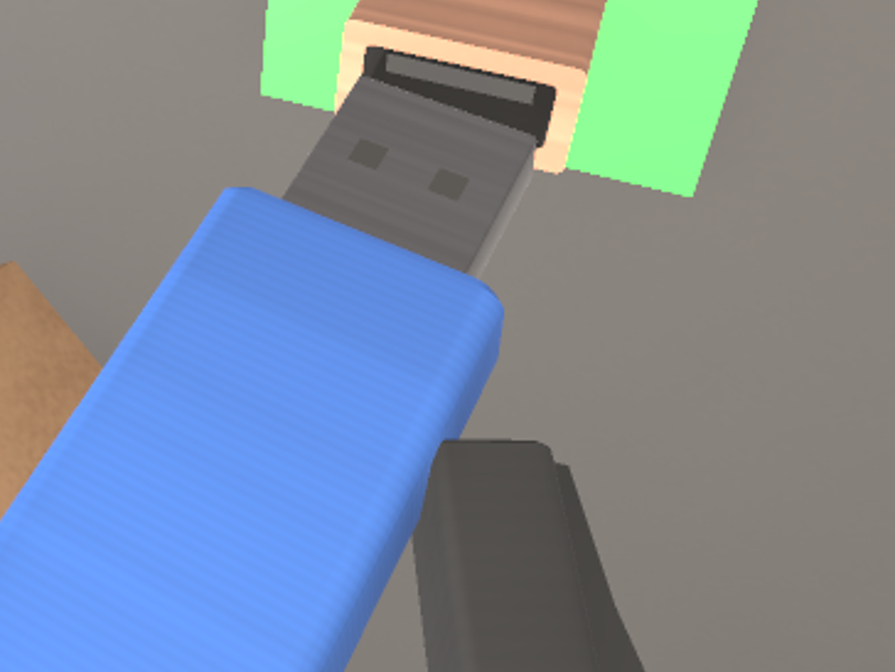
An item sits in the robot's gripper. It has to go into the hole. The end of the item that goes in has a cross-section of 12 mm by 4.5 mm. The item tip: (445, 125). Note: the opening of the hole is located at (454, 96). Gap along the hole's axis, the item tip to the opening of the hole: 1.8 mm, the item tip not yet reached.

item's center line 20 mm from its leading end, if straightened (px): (364, 327)
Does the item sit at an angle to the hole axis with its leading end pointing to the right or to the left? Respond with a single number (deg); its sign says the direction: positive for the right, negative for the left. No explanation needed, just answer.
+6.7
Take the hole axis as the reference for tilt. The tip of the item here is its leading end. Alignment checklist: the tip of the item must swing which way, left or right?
left
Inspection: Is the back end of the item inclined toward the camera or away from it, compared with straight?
The back end is inclined 20.2° away from the camera.
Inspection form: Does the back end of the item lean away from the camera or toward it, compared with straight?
The back end leans 20.2° away from the camera.
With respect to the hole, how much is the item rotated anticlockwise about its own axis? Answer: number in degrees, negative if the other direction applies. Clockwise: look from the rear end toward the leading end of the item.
+0.9
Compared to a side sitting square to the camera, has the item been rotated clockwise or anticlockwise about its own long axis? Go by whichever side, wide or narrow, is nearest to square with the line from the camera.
anticlockwise
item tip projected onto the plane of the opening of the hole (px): (451, 110)
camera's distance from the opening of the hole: 8.4 cm
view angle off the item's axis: 54.7 deg
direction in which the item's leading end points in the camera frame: [0.50, -0.72, 0.48]
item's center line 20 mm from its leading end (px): (299, 377)
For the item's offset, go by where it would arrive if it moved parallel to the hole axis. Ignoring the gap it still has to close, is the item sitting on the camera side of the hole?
No
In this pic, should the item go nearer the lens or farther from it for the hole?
Nearer
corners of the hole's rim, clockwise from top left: (365, 43), (558, 86), (543, 150), (357, 105)
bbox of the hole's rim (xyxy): [357, 43, 558, 150]
